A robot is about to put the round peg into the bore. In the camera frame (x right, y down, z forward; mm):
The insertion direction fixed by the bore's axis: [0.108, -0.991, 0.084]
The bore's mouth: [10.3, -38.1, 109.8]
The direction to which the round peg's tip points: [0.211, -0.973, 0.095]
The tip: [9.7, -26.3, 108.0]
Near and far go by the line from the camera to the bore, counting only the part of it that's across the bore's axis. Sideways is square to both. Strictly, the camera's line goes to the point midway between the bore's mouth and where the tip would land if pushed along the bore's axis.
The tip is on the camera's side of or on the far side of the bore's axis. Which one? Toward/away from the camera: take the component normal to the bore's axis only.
Camera's side
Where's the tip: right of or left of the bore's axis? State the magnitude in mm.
Right, 1 mm
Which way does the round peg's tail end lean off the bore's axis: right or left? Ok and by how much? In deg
Left, 6.0 degrees
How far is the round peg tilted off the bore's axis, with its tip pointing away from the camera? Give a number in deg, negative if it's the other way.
1.0
